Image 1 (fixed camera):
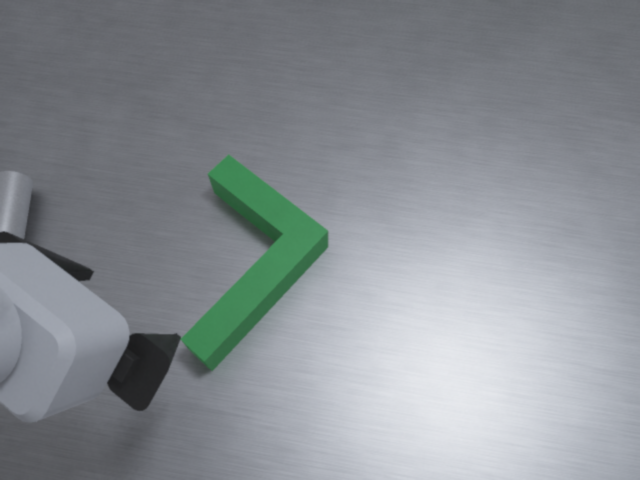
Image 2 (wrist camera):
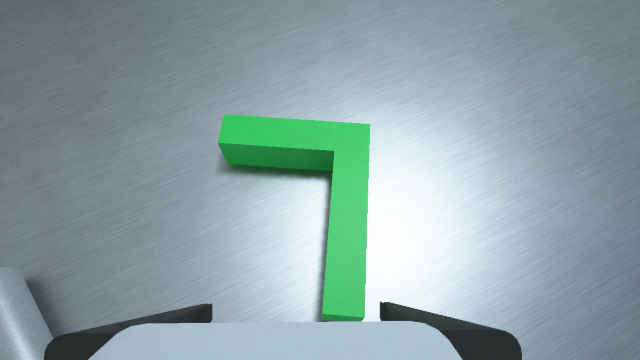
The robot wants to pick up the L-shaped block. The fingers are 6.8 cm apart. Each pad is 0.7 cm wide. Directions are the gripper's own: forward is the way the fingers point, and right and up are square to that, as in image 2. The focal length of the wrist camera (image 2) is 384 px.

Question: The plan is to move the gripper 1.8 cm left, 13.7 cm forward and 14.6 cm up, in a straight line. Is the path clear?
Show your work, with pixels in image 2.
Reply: Path of the gripper's tip: [296, 310] to [280, 41]
Height above the table: 10.4 cm to 5.9 cm
Nothing is in the way.
Answer: Yes.

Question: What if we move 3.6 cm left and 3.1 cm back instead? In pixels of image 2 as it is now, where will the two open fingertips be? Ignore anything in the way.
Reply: [75, 351] and [283, 349]

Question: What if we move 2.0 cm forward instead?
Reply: [224, 293] and [372, 291]

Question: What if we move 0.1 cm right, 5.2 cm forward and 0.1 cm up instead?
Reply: [240, 270] and [365, 269]

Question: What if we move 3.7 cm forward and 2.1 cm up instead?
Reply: [232, 240] and [367, 238]
